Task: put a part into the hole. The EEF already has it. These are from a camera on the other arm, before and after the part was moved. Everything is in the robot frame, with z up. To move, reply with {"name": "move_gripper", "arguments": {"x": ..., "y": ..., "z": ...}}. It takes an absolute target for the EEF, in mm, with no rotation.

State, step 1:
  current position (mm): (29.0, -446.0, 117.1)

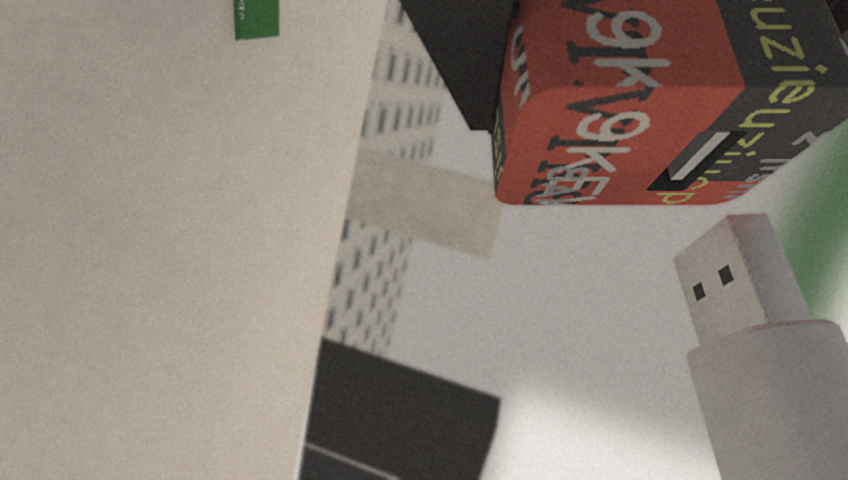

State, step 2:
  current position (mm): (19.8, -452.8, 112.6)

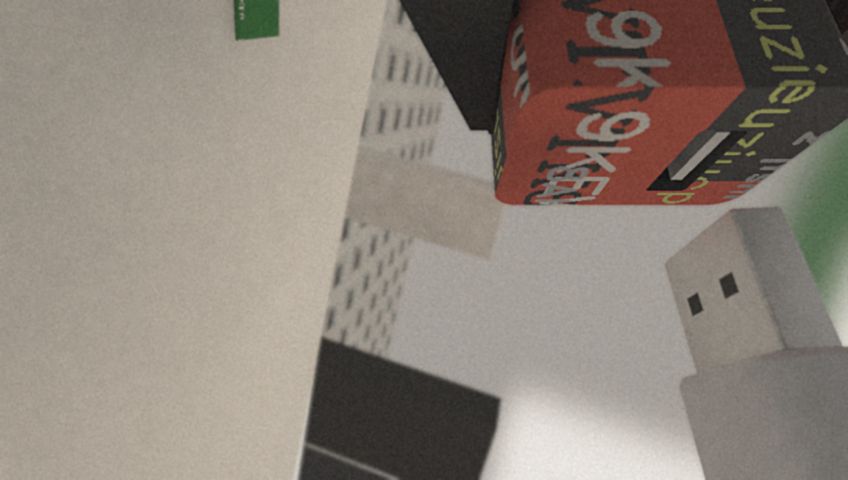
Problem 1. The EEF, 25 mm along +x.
{"name": "move_gripper", "arguments": {"x": 44.8, "y": -452.8, "z": 112.6}}
